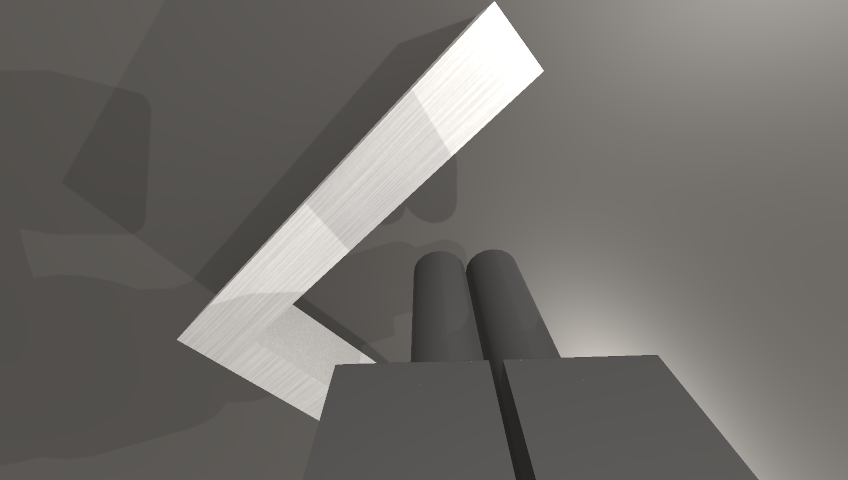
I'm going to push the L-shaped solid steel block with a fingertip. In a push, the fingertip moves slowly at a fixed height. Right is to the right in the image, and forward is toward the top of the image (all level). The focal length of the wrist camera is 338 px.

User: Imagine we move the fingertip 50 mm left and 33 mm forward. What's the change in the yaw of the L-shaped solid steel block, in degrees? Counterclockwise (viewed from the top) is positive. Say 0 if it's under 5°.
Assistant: 30
